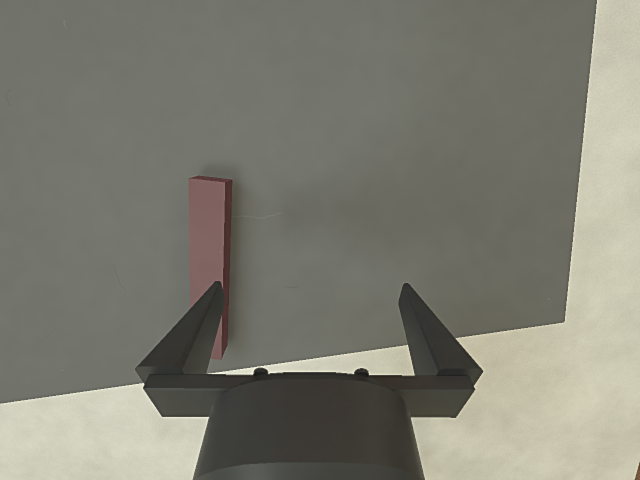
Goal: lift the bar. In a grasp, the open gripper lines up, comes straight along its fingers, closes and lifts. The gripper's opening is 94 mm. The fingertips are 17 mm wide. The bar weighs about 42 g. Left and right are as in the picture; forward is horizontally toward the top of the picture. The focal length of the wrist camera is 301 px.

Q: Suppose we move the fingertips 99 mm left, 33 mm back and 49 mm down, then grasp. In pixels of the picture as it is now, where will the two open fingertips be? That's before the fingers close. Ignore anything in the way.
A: [106, 301] and [240, 303]

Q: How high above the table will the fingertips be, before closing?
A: 8 mm

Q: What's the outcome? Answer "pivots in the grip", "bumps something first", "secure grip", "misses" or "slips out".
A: secure grip

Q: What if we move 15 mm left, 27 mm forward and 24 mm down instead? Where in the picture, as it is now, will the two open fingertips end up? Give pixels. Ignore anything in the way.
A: [205, 229] and [368, 232]

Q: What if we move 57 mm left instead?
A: [114, 291] and [293, 293]
